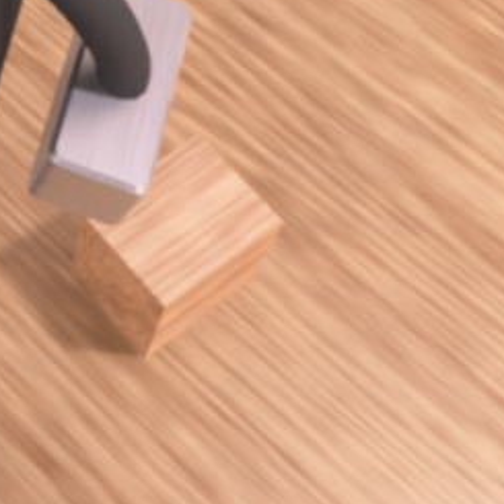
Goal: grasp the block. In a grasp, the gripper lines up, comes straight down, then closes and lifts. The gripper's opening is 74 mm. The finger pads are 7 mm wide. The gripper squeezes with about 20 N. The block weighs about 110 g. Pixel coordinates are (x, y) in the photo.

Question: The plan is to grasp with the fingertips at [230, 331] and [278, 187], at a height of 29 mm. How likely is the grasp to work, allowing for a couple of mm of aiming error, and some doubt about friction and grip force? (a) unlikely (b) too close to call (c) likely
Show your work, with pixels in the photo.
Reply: Way in: clear.
The fingers overlap it by 28 mm from their tips.
They meet a corner or a slope.
That's too steep for friction to hold.
Answer: a
